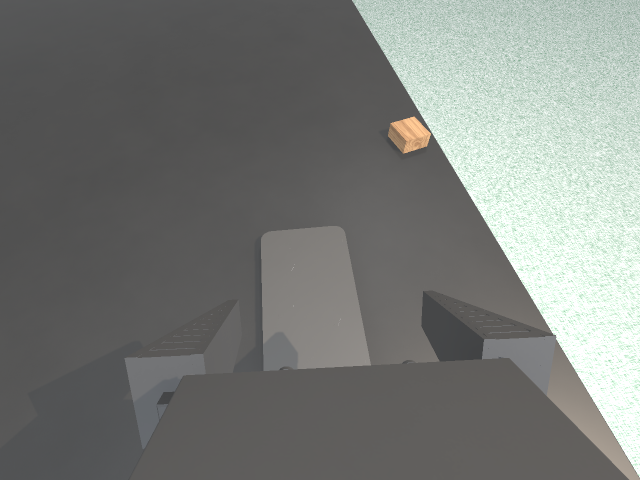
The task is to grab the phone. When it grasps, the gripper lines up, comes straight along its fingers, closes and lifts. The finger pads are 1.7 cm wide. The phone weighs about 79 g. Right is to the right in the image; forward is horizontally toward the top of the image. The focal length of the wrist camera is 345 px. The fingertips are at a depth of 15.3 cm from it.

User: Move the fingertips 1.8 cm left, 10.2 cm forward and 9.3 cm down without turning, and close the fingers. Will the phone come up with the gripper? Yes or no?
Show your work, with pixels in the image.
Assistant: Open fingertips: (255, 244) and (352, 241)
Their height above the table: 1.2 cm
Way in: clear.
The fingers overlap it by 0.5 cm from their tips.
Width at the pads: 7.2 cm
Once gripped, the pads press on it about 5° from head-on.
Weight: about 79 g
Center of mass: (311, 311)
The pads can hold that.
Answer: Yes
